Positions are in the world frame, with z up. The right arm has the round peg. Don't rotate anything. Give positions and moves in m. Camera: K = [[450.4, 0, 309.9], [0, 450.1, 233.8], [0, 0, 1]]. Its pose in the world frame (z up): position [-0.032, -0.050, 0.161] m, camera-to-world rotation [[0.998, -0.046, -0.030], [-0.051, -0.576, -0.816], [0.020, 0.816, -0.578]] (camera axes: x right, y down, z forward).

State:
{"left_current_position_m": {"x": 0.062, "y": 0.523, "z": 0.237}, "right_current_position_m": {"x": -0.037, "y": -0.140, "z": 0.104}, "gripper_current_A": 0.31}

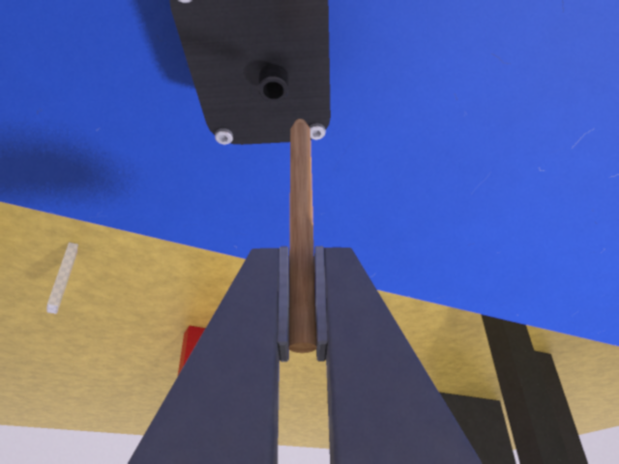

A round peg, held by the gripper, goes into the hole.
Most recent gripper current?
0.31 A
